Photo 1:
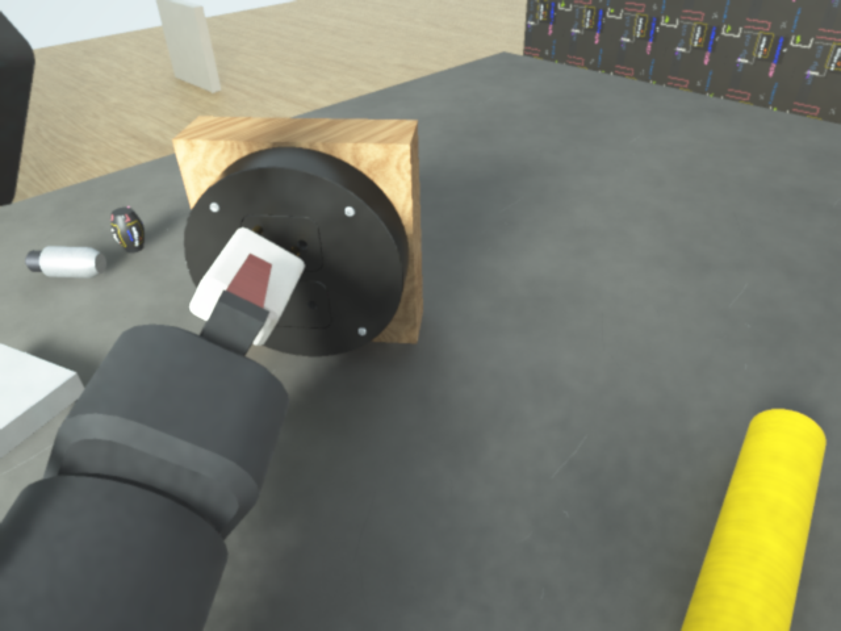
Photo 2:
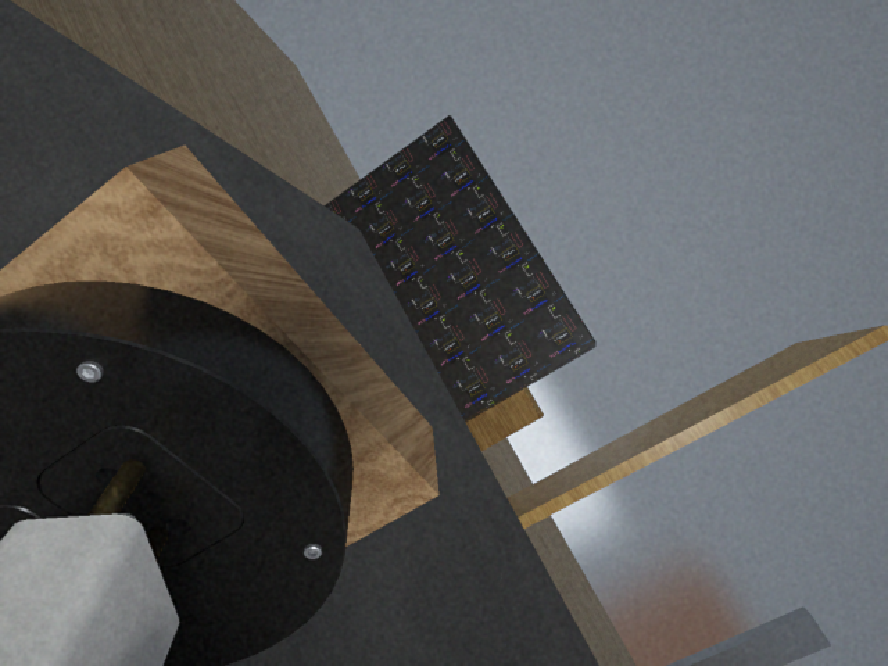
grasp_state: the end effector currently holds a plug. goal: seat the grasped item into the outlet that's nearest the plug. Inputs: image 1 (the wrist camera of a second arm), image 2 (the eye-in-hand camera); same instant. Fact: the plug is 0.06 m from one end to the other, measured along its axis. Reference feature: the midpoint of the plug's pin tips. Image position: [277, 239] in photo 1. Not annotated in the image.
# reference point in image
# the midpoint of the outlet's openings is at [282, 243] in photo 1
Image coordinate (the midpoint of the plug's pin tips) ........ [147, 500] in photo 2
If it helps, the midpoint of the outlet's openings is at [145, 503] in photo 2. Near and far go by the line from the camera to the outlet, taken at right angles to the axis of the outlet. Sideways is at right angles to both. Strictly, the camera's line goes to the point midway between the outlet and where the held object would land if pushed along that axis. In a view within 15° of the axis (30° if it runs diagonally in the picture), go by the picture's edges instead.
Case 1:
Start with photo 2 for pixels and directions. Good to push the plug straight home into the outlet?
No. Turn the plug 33° counterclockwise, as seen from its tail end. Shift the plug 3.9 mm to the far side. Then guide it straight in.
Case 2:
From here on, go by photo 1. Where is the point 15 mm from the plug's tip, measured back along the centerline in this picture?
[267, 256]
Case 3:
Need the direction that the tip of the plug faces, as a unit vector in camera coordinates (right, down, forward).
[0.11, -0.61, 0.79]
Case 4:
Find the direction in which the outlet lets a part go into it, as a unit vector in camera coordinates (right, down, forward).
[0.11, -0.61, 0.79]
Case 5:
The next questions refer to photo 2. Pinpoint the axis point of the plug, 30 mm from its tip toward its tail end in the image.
[67, 641]
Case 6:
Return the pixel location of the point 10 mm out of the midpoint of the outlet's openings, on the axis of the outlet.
[123, 540]
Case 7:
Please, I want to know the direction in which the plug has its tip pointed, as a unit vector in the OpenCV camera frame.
[-0.08, -0.46, 0.88]
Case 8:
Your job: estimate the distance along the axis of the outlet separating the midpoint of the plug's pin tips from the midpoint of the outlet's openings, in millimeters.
2.4 mm
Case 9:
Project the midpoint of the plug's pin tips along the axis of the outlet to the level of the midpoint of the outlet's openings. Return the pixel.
[152, 492]
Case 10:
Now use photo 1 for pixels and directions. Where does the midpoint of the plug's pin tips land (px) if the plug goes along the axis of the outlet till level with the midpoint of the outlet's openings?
[278, 237]
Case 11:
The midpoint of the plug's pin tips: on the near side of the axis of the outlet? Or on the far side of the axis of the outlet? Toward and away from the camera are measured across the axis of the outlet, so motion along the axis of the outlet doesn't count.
Near side
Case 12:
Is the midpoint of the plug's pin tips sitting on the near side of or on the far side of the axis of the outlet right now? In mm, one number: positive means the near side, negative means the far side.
2.4
